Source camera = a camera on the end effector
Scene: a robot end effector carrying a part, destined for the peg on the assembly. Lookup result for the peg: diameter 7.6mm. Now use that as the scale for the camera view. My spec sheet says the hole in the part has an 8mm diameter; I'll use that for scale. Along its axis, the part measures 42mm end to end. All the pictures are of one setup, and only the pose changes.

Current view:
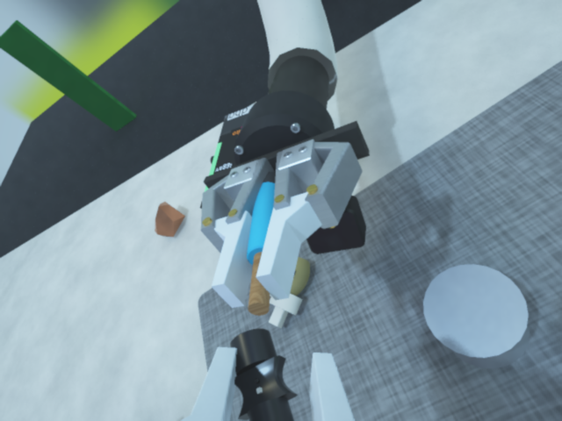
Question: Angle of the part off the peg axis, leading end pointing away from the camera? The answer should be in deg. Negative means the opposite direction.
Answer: -6
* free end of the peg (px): [258, 309]
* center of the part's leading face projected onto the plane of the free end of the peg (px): [253, 307]
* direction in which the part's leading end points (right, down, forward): [-0.30, -0.69, 0.66]

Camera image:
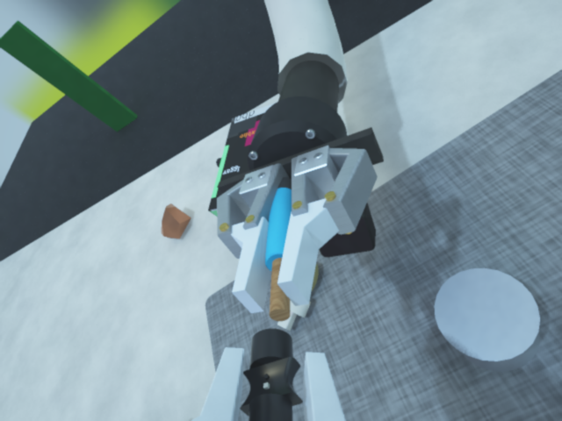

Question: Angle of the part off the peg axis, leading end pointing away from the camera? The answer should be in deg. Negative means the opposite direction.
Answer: 4
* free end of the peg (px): [279, 315]
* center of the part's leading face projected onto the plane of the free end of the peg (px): [273, 311]
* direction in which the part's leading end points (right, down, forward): [0.00, -0.56, 0.83]
